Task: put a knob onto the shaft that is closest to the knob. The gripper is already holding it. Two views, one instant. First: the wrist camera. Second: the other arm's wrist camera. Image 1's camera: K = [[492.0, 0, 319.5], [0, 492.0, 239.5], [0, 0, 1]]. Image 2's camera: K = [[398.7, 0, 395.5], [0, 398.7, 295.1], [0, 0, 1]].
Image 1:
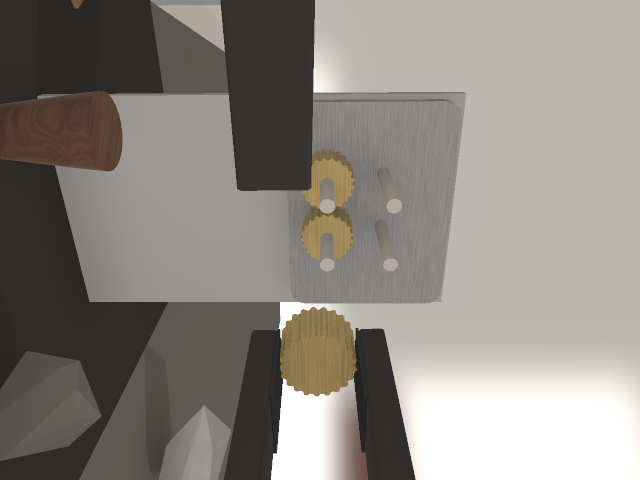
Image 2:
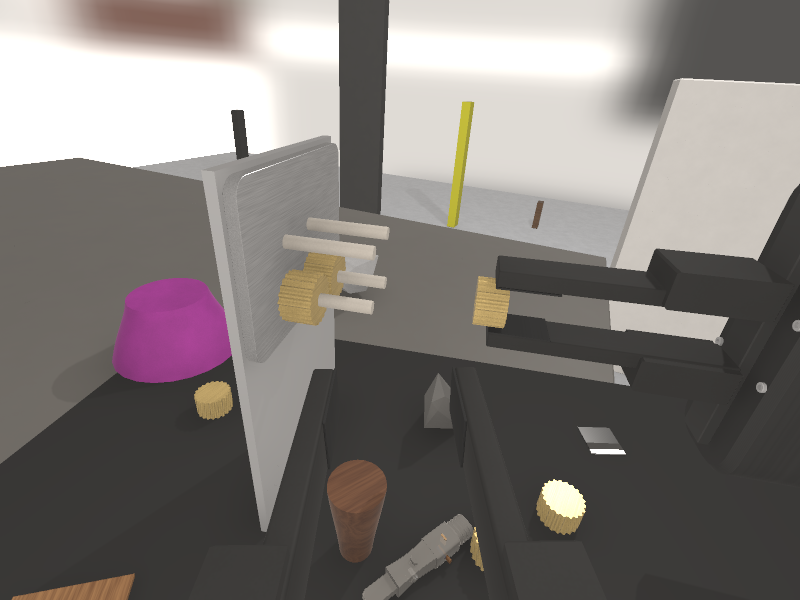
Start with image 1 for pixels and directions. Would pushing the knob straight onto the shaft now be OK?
No. Move the knob 3.7 mm right and 2.3 mm toward the camera. Then slide it straight on.
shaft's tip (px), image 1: [327, 264]
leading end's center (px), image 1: [317, 336]
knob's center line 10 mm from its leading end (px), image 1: [317, 354]
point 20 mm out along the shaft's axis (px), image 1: [327, 288]
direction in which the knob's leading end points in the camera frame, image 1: [-0.01, -0.44, 0.90]
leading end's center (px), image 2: [475, 300]
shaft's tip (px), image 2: [385, 282]
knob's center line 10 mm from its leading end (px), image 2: [494, 302]
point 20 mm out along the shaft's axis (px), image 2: [421, 288]
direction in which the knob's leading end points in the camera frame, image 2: [-0.98, -0.13, 0.16]
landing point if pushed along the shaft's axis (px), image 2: [386, 287]
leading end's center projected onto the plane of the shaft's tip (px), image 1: [319, 269]
